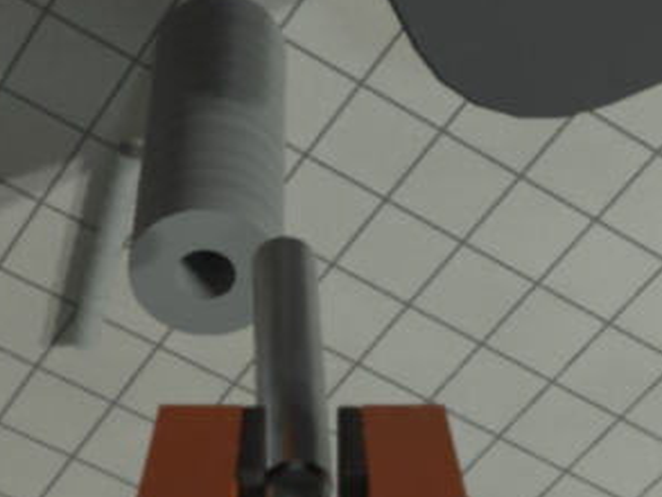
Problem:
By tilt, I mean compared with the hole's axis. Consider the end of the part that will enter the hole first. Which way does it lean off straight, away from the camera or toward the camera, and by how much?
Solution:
Away from the camera, 2°

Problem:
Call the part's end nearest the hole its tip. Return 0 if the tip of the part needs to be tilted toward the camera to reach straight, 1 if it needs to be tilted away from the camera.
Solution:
0

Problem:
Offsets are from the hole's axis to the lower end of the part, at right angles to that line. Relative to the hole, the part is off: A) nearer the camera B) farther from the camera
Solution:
A

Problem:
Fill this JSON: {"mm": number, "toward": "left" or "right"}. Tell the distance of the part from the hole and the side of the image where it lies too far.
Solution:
{"mm": 8.8, "toward": "right"}

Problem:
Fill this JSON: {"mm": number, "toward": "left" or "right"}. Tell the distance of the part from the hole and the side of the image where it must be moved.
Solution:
{"mm": 8.8, "toward": "left"}

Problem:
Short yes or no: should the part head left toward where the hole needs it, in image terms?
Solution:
Yes

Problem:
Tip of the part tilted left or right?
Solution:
Left

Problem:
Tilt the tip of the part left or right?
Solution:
Right

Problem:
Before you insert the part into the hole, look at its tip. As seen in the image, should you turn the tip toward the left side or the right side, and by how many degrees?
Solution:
The right side, 2 degrees
